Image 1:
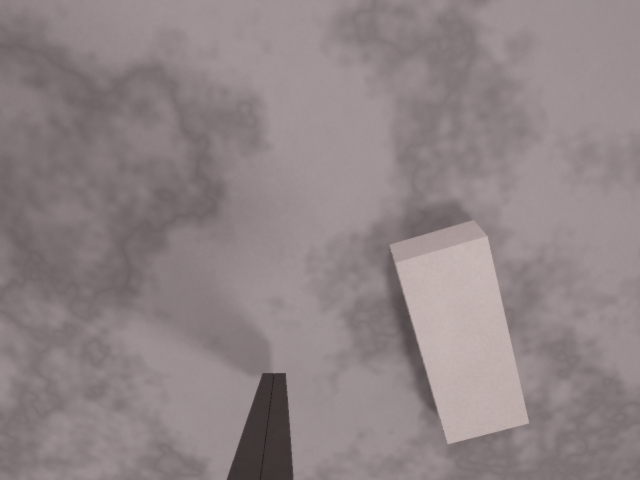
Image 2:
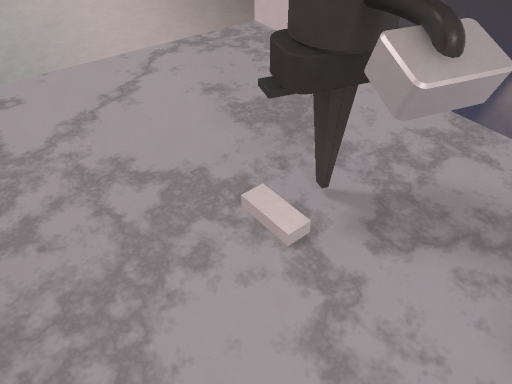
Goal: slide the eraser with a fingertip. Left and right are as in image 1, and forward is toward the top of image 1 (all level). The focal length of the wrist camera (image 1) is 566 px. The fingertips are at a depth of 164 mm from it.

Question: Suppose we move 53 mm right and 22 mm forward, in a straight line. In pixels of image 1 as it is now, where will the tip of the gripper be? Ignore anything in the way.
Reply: [462, 318]

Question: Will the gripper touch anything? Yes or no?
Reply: Yes
